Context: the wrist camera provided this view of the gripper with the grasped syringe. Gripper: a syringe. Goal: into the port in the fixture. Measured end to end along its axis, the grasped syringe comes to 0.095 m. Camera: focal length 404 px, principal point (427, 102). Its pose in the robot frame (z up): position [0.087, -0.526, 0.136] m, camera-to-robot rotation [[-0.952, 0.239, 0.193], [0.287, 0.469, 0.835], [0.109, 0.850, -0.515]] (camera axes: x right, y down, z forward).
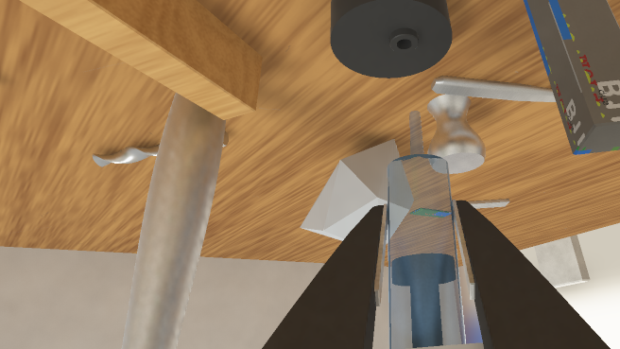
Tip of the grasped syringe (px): (414, 113)
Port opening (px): (404, 44)
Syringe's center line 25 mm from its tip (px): (418, 173)
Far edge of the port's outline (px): (404, 49)
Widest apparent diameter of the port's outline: 16 px
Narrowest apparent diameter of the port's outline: 10 px
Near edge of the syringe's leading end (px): (414, 110)
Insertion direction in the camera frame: [-0.11, -0.85, 0.51]
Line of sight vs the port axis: 50°
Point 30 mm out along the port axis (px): (410, 104)
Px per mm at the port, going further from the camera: 1.5
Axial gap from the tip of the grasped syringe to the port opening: 32.4 mm
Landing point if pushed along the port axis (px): (407, 48)

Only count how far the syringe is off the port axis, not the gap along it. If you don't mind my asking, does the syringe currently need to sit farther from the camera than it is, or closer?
closer

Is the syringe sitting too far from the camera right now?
Yes

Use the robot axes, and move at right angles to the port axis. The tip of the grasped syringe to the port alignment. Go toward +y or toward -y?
-y

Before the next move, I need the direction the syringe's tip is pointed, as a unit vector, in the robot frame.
[-0.04, 0.04, -1.00]

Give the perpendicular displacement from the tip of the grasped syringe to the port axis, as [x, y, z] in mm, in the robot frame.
[0.4, -3.2, 0.0]

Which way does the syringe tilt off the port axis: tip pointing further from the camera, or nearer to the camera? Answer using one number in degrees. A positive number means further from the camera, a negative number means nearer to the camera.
1
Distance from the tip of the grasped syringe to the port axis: 3.2 mm
